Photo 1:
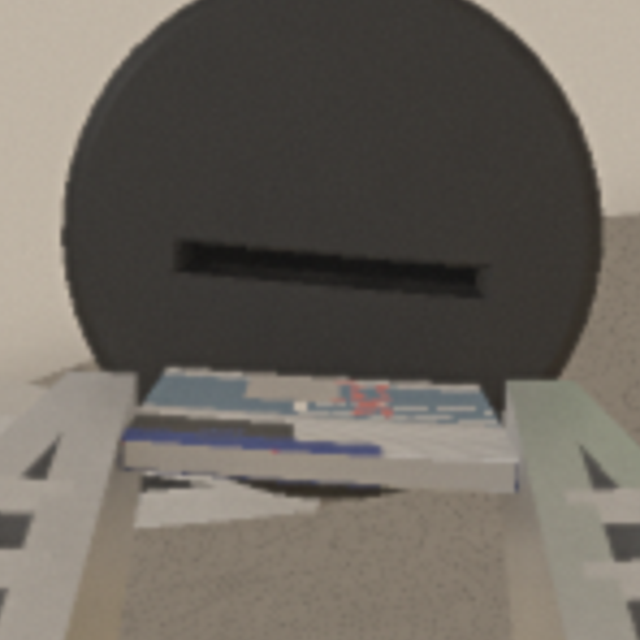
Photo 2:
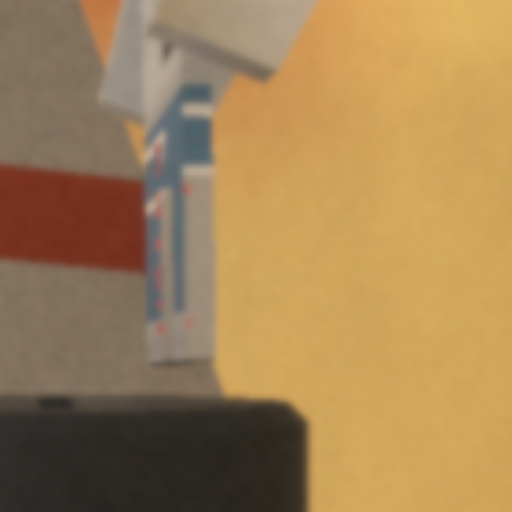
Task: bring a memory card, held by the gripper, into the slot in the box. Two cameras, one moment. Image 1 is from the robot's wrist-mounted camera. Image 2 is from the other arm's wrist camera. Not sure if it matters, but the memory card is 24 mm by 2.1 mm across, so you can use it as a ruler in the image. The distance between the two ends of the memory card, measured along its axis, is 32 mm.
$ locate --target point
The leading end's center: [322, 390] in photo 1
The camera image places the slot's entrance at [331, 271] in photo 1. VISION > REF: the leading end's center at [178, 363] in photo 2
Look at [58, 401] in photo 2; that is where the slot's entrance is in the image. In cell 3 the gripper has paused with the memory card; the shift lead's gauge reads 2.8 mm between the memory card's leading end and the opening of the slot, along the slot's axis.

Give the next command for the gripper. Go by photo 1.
Move the memory card 1 mm right and 9 mm up in the image. Then guide it straight in.
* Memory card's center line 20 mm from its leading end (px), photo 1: [320, 434]
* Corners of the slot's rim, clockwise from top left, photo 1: [178, 241], [488, 268], [485, 300], [175, 272]
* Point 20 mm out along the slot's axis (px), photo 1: [325, 296]
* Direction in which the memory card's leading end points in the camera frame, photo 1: [0.02, 0.12, 0.99]
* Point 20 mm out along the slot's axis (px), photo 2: [58, 138]
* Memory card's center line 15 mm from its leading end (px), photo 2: [175, 167]
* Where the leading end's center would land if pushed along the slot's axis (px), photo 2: [178, 401]
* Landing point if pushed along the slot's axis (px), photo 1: [323, 385]
